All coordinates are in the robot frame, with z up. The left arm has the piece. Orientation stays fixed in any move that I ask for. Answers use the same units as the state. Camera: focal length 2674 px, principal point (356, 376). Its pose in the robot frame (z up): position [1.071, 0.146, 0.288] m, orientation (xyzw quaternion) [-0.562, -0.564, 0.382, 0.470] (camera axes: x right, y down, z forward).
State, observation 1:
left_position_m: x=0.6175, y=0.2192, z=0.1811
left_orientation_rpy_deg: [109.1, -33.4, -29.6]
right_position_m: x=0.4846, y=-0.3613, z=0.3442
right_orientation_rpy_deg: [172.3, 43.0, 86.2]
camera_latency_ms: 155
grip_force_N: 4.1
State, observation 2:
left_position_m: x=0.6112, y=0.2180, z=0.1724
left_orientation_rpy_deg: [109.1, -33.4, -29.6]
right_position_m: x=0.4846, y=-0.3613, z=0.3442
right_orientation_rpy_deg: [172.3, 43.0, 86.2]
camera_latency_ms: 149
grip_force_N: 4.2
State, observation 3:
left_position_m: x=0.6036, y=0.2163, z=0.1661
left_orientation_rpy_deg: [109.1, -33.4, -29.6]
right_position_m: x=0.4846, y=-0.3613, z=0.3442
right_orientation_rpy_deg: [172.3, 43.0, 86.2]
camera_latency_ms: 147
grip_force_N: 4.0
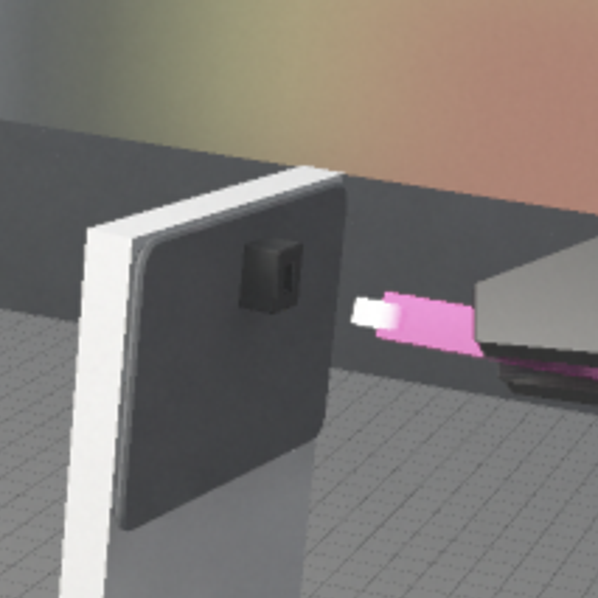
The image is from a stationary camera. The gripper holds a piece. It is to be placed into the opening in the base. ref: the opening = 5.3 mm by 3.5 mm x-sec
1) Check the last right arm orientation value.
[172.3, 43.0, 86.2]
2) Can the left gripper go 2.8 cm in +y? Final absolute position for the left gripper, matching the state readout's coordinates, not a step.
x=0.6036, y=0.2443, z=0.1661
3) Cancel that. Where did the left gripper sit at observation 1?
x=0.6175, y=0.2192, z=0.1811
